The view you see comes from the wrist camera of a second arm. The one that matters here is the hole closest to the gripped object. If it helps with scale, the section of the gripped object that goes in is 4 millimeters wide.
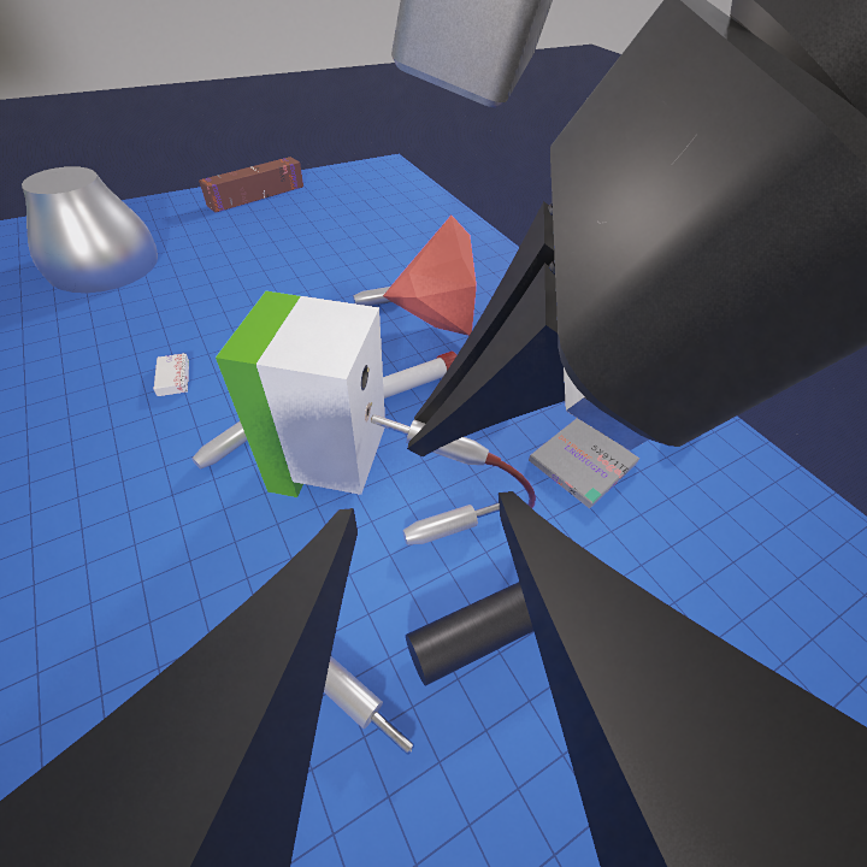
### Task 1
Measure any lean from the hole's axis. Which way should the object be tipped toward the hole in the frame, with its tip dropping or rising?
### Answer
dropping

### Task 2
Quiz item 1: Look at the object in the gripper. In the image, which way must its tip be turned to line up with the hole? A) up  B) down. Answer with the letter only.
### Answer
B

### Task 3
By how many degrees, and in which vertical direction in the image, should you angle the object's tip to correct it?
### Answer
9° down

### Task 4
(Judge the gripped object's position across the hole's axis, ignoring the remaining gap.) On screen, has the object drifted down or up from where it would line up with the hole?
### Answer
Down
